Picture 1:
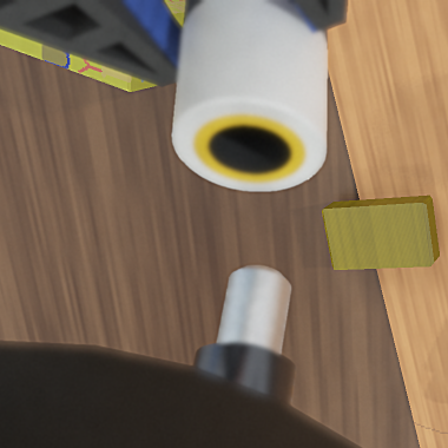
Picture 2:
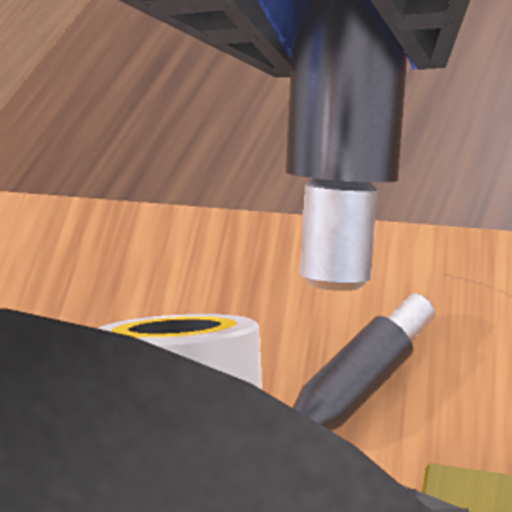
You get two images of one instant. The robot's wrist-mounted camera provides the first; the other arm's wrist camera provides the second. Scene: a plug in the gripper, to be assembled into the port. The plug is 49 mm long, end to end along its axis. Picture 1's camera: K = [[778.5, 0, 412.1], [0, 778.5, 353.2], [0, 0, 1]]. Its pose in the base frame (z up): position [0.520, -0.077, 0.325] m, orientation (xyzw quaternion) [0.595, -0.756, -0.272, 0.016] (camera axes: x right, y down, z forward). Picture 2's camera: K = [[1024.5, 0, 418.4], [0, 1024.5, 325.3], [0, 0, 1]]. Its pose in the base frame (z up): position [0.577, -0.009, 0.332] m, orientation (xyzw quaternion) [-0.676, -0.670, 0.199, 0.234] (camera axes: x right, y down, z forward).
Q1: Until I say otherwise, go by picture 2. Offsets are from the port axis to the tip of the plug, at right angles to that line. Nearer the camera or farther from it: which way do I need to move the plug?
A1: Nearer the camera.
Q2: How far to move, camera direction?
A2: 23.1 mm toward the camera.
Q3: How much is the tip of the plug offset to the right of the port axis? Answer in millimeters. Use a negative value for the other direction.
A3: 18.4
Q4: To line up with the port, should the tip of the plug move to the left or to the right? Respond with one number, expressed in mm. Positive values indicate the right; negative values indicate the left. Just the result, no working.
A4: -18.4
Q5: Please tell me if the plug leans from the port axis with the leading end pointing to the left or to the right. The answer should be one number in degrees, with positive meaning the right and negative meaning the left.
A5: -6
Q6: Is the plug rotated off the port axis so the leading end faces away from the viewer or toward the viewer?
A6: away
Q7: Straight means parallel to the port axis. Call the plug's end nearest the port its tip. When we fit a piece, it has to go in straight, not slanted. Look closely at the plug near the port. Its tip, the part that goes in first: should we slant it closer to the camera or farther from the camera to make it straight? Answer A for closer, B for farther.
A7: A
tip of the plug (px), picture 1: (262, 275)
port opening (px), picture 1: (250, 150)
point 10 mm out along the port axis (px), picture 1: (246, 226)
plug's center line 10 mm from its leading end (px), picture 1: (251, 337)
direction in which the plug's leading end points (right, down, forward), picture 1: [0.08, -0.92, 0.38]
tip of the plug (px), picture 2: (335, 286)
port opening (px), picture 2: (175, 326)
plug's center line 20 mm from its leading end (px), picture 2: (345, 127)
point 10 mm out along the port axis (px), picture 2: (168, 229)
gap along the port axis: 0.5 mm
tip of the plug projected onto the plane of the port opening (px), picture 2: (335, 290)
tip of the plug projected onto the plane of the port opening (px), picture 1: (262, 272)
